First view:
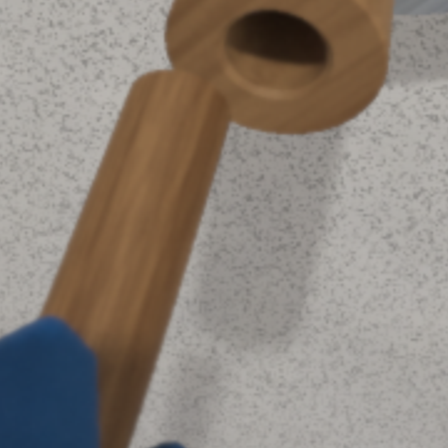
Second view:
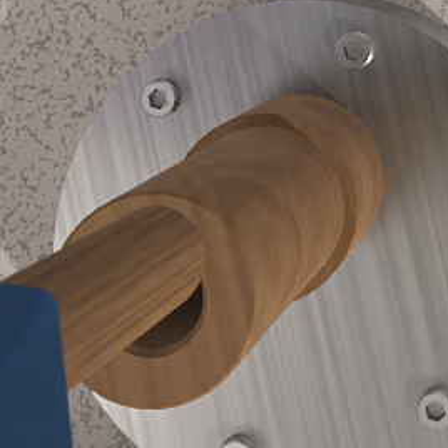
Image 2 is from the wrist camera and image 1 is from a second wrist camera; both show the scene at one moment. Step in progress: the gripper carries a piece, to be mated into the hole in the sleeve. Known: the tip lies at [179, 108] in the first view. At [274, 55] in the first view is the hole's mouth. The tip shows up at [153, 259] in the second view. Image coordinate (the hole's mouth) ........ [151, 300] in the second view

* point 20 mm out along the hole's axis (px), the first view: [245, 184]
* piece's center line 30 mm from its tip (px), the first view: [99, 335]
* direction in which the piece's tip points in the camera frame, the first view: [0.32, -0.74, 0.59]
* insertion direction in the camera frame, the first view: [0.29, -0.73, 0.62]
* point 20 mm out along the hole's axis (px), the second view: [61, 374]
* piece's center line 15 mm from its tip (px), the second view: [83, 304]
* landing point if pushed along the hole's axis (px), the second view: [189, 232]
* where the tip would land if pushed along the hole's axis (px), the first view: [196, 52]
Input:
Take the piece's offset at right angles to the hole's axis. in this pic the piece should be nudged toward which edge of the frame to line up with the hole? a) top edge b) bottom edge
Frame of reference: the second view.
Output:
b
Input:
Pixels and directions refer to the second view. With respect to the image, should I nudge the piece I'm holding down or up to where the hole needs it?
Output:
down
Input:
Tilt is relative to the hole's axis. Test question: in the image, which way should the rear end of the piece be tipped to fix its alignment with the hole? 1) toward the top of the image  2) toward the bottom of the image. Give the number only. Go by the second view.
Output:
2
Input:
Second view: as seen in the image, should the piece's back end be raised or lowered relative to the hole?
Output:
it should be lowered.
